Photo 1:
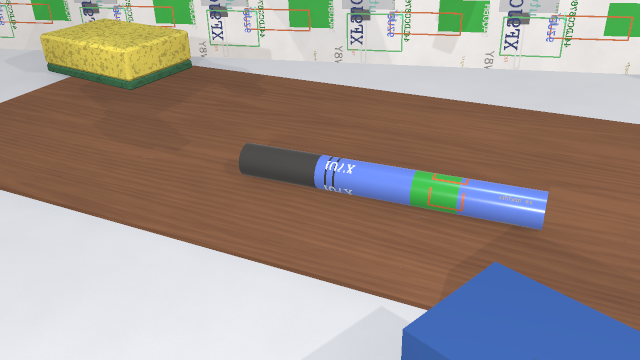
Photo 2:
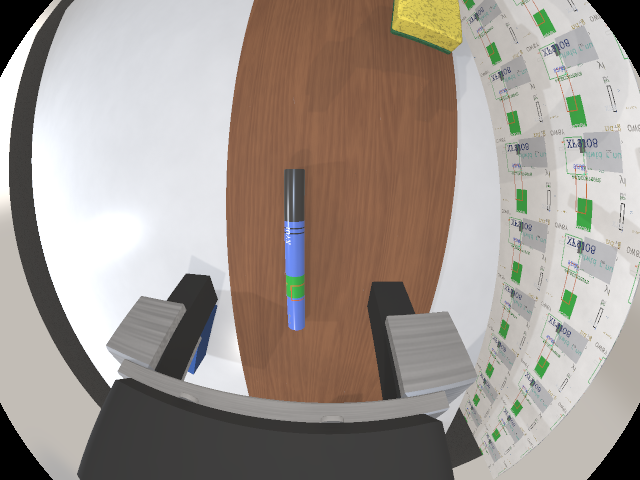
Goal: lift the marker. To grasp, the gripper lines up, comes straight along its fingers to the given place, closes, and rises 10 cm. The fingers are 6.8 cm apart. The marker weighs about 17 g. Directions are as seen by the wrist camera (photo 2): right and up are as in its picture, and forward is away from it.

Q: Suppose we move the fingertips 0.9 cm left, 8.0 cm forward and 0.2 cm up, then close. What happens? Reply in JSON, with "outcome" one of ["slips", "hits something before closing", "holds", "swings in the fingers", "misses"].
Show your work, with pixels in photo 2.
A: Open fingertips: [249, 264] and [334, 266]
Their height above the table: 2.2 cm
Way in: clear.
Between the pads: nothing. They close 0.4 cm short of it.
Answer: {"outcome": "misses"}
